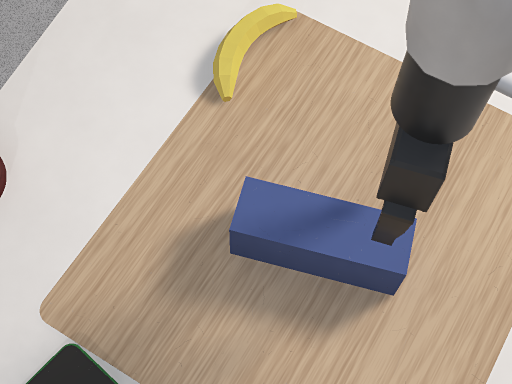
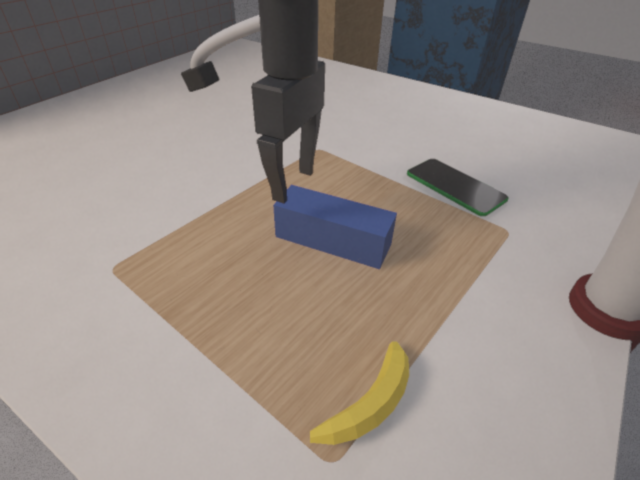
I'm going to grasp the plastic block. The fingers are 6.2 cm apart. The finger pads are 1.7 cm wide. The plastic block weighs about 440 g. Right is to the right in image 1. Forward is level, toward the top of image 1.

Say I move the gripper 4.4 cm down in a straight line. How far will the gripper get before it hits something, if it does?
About 3.5 cm
